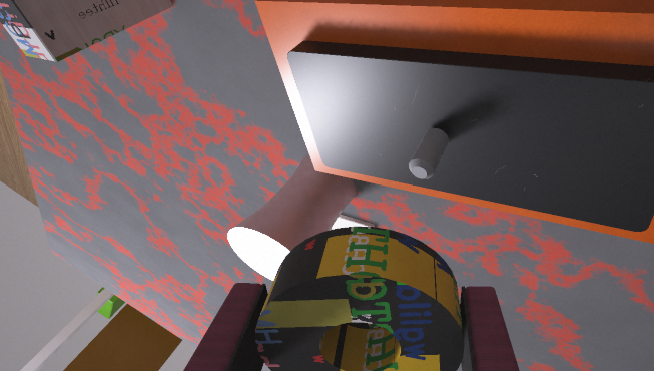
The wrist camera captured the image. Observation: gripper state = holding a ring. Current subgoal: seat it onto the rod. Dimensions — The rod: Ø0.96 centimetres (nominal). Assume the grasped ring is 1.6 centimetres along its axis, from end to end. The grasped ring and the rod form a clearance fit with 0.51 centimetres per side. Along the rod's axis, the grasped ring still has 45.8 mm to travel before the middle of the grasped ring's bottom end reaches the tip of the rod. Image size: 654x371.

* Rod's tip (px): [419, 172]
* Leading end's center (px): [366, 295]
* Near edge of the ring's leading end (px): [390, 229]
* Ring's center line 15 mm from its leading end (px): [360, 346]
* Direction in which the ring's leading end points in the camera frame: [0.02, -0.47, 0.88]
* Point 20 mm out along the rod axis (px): [397, 215]
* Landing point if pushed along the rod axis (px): [422, 181]
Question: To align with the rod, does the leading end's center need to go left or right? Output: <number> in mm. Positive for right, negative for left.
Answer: -2.5
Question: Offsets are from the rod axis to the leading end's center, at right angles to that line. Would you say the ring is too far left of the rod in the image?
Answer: No
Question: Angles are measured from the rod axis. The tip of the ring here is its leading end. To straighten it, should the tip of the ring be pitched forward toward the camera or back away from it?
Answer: The tip should be pitched forward toward the camera.
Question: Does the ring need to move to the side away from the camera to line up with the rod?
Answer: No
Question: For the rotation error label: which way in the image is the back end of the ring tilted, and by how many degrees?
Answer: Right, 15°
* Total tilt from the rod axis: 24 degrees
